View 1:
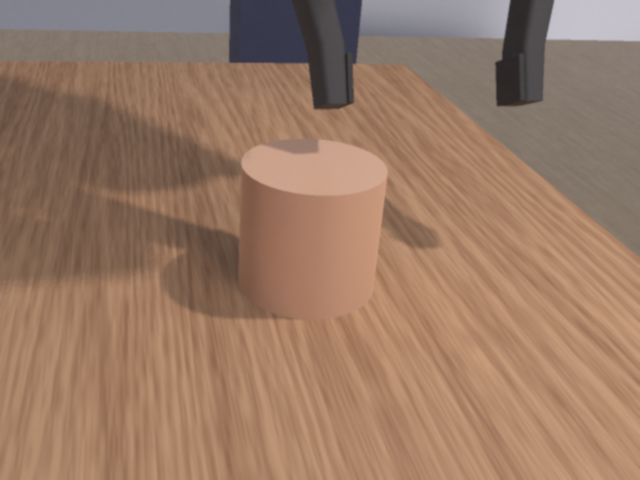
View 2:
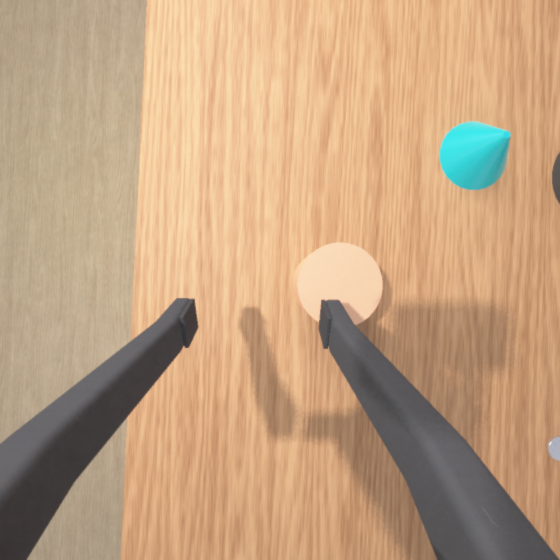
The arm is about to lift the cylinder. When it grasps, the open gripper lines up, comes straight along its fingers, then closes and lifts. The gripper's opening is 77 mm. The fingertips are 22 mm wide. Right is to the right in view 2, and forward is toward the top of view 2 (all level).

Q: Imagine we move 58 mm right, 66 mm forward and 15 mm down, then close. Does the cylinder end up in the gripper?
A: No.
